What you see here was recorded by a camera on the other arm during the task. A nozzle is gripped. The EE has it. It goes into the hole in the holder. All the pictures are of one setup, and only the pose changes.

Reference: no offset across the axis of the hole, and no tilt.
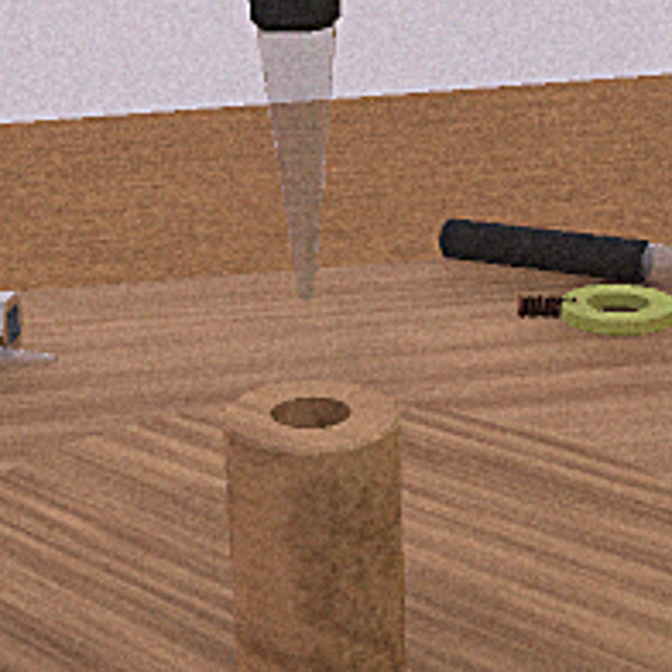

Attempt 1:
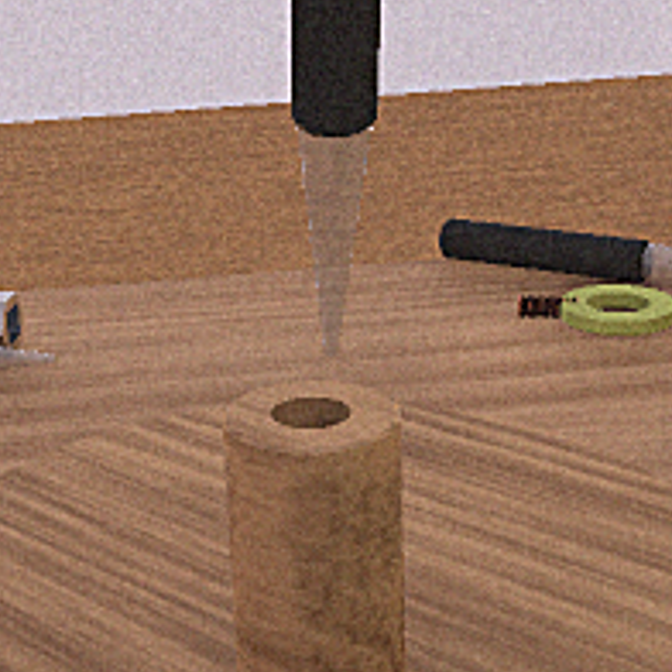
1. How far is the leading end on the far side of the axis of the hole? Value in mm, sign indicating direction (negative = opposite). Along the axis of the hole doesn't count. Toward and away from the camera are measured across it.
12.2
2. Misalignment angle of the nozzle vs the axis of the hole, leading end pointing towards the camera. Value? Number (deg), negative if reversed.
-11
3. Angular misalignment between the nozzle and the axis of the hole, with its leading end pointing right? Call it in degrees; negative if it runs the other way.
-2
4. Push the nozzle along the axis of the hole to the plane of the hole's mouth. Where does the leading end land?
[331, 369]

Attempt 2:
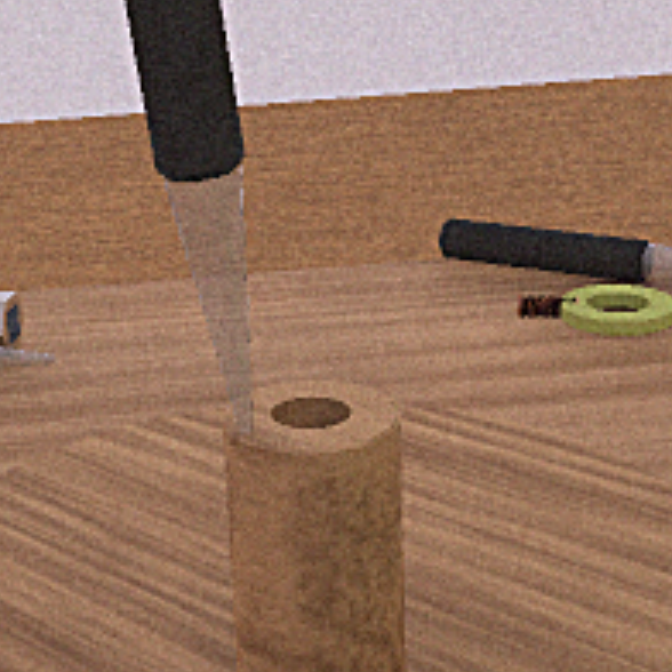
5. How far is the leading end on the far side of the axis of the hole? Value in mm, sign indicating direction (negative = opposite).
-4.6
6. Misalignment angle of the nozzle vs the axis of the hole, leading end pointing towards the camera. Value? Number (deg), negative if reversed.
-1
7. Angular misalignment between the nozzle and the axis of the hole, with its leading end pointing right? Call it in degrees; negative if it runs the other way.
6
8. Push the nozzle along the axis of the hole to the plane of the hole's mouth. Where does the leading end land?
[246, 432]

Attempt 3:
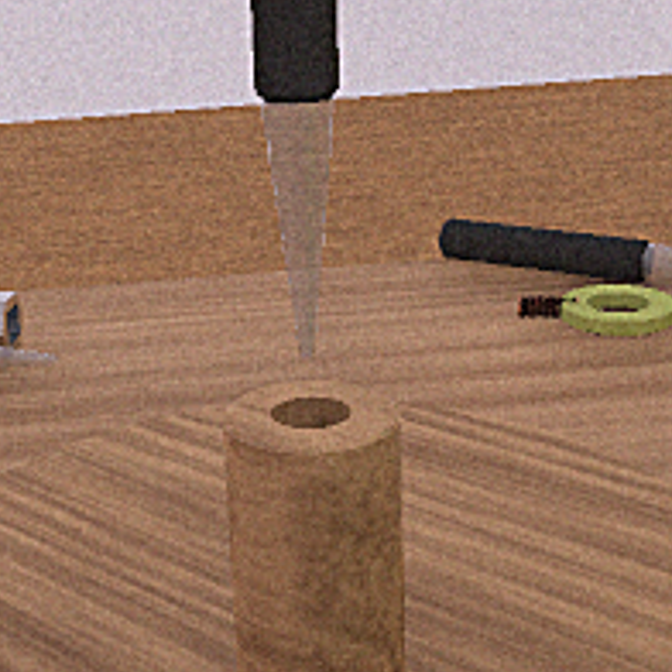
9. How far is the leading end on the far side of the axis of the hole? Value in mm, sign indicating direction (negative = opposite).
6.2
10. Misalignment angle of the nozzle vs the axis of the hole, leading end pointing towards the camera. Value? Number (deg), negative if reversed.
5
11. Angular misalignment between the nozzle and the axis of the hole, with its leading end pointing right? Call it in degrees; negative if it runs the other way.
0
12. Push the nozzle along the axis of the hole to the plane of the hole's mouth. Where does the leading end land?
[308, 390]

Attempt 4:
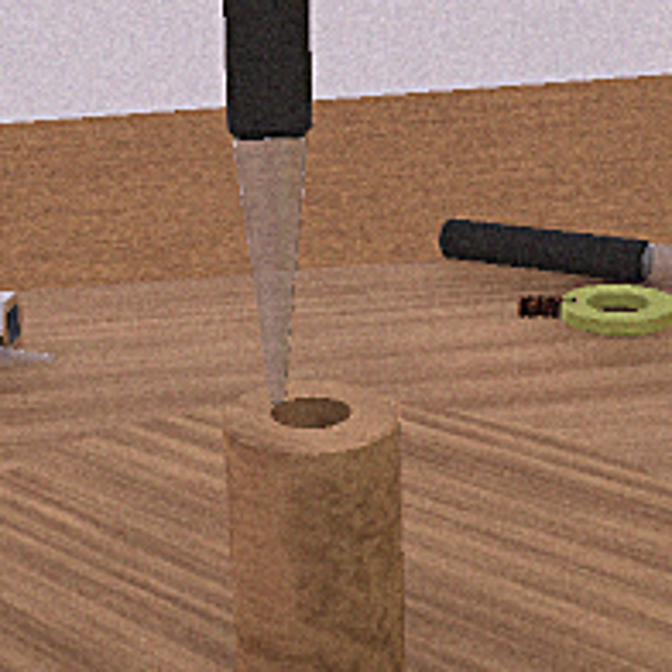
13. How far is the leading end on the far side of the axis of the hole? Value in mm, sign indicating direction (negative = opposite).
0.4
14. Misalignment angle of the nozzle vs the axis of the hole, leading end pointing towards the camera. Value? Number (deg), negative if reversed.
11
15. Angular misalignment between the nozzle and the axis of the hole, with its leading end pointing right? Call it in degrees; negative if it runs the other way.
-1
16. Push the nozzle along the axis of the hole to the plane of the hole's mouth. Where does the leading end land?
[277, 412]

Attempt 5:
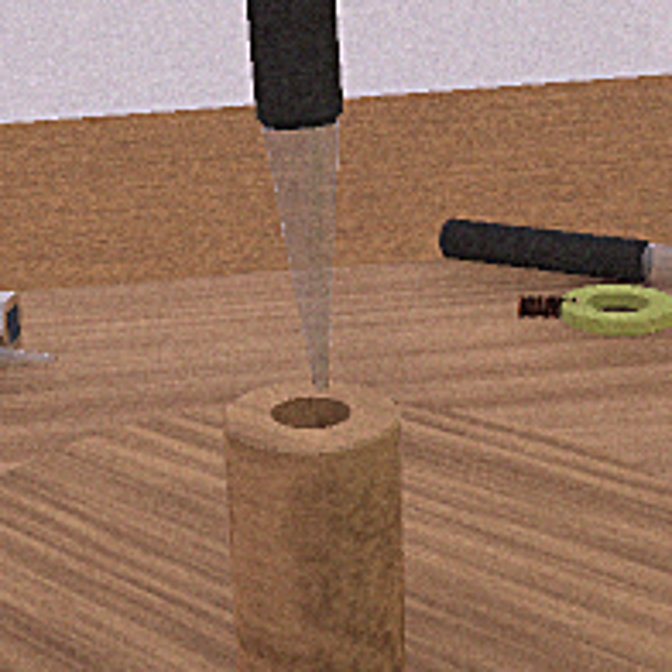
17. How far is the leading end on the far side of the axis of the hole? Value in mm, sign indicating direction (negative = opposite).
0.6
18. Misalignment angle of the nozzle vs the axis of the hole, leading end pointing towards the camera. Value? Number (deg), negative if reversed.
5
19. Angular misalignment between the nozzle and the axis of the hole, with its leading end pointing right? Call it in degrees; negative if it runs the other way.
2
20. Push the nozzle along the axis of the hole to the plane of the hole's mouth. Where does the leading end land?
[321, 409]
